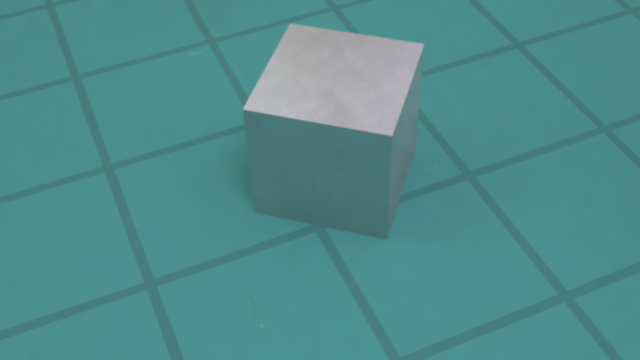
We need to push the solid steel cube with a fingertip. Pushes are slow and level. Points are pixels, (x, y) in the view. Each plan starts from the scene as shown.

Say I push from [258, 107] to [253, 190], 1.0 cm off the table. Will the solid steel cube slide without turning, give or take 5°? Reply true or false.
false

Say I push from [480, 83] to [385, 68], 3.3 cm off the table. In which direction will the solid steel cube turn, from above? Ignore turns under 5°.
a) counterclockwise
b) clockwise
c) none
a

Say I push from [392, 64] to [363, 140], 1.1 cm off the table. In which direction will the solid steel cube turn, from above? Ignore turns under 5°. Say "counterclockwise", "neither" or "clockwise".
clockwise
